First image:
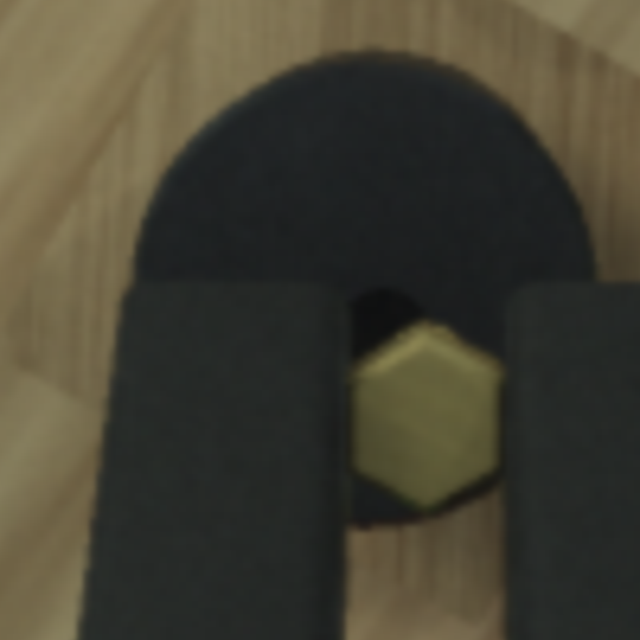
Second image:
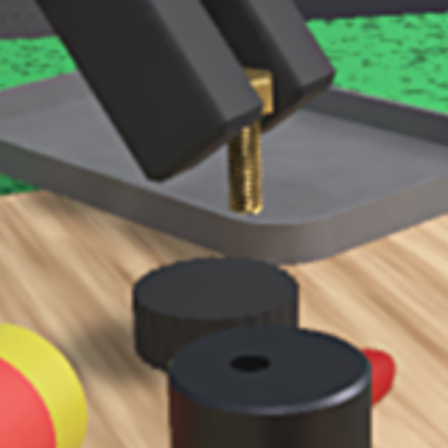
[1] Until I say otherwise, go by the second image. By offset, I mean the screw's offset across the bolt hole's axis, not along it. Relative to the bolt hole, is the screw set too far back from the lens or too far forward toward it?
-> Too far forward toward the lens, 3.9 mm.

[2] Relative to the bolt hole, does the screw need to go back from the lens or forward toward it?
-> Back from the lens, 3.9 mm.

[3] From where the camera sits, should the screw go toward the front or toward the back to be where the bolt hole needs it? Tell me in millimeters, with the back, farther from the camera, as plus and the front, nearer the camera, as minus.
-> +3.9 mm
